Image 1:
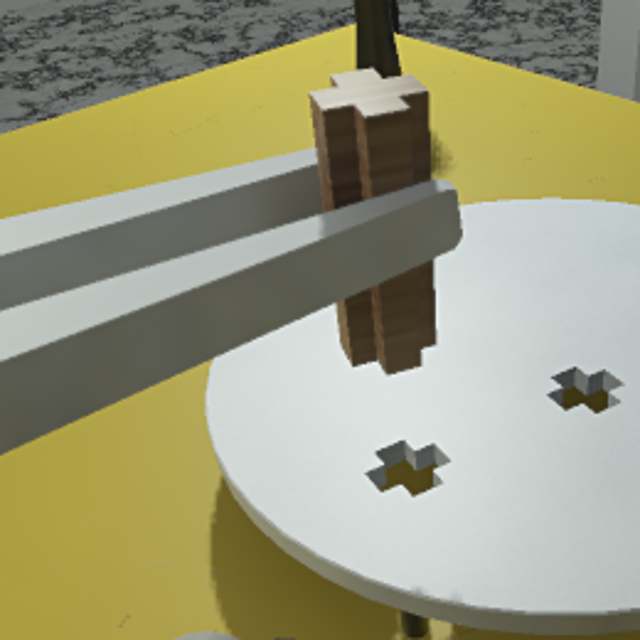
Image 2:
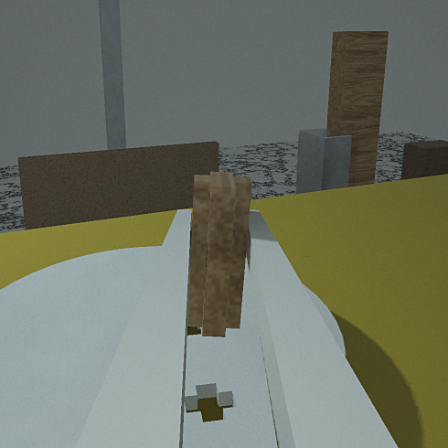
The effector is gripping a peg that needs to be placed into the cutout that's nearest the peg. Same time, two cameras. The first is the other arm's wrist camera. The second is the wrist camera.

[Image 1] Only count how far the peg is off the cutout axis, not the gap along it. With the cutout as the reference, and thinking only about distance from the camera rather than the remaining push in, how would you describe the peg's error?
Closer to the camera than the target
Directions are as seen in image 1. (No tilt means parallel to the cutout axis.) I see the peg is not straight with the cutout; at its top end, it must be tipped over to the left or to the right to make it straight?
It must be tipped to the left.
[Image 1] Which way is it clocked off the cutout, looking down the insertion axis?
Clockwise
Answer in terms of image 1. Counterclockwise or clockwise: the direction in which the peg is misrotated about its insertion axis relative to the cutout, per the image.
clockwise
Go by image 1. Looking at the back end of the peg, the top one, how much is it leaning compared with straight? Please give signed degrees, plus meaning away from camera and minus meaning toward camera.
-3°
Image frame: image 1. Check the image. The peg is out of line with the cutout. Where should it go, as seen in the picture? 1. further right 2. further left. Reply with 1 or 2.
1
